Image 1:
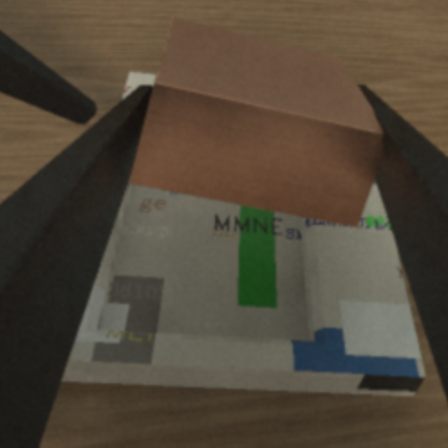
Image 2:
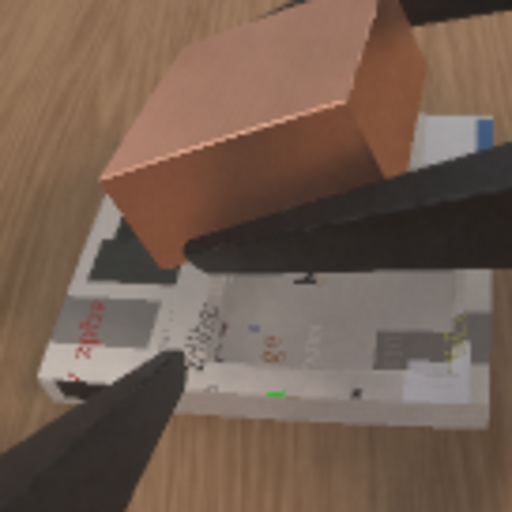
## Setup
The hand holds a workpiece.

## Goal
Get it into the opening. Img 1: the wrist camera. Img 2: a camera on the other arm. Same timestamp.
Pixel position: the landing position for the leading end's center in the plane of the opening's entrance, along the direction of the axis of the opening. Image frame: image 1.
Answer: [229, 217]

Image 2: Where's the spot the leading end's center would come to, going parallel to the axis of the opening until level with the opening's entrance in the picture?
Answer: [317, 250]

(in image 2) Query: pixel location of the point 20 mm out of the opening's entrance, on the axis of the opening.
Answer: [327, 195]

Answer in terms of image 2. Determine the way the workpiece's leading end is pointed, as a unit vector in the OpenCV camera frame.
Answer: [0.34, 0.73, 0.59]

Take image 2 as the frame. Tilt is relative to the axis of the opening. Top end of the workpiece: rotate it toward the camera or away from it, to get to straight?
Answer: Toward

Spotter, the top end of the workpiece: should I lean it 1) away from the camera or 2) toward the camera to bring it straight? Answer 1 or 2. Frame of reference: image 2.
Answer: 2

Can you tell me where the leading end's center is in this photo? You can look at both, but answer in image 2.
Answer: [301, 161]

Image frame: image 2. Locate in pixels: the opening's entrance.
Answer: [338, 264]

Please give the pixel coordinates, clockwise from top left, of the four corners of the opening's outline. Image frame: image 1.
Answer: [136, 152], [301, 166], [316, 336], [96, 324]

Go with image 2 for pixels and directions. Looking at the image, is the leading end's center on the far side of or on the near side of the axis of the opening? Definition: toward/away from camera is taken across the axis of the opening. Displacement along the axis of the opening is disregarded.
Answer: Far side

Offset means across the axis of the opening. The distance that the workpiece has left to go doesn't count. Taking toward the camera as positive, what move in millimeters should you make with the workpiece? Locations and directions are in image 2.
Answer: 4.5 mm

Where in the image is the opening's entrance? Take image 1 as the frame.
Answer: [215, 233]

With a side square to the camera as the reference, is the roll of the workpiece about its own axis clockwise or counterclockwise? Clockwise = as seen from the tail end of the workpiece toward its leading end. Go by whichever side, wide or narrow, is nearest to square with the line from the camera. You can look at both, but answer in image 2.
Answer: Clockwise

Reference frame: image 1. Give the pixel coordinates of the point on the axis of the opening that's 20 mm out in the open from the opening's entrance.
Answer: [223, 180]

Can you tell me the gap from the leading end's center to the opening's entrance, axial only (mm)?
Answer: 25.3 mm

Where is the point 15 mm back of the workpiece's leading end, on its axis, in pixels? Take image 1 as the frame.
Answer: [258, 91]

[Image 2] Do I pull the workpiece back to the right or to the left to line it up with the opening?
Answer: right

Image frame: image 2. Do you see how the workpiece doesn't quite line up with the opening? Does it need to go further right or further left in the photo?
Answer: It needs to go further right.

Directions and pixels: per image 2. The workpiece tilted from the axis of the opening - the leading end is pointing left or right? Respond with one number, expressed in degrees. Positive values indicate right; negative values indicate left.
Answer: 17

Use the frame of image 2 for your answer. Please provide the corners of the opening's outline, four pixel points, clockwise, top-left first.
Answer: [248, 179], [459, 184], [451, 366], [202, 355]

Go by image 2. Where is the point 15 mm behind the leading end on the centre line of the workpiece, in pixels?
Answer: [264, 96]

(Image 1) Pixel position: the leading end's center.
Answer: [241, 149]

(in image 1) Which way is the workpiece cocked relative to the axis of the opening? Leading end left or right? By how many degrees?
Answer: Left, 6°
